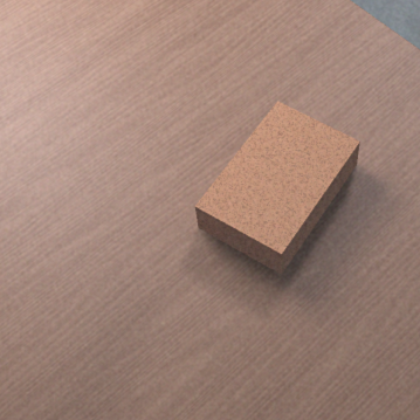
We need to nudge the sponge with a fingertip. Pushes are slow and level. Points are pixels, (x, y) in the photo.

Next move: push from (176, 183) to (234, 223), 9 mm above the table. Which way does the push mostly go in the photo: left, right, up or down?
right

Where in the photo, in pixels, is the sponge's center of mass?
(279, 184)

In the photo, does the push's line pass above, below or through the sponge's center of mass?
Below it

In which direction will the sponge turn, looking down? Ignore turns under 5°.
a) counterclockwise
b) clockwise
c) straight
a
